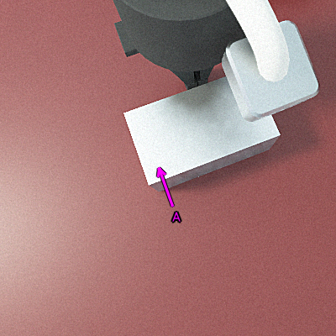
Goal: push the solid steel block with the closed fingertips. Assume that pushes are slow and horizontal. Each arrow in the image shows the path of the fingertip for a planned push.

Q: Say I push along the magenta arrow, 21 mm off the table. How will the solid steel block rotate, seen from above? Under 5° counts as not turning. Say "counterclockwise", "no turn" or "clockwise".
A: clockwise
